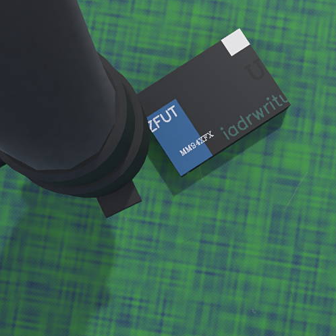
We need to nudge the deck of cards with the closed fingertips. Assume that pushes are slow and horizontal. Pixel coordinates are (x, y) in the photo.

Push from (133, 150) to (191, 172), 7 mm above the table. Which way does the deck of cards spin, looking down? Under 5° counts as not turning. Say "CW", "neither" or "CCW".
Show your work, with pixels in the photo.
In the photo, it goes mostly right.
The center of mass is at (210, 103).
The push's line passes below the center of mass.
Pushing right, below the center of mass, turns it counterclockwise.
Answer: CCW
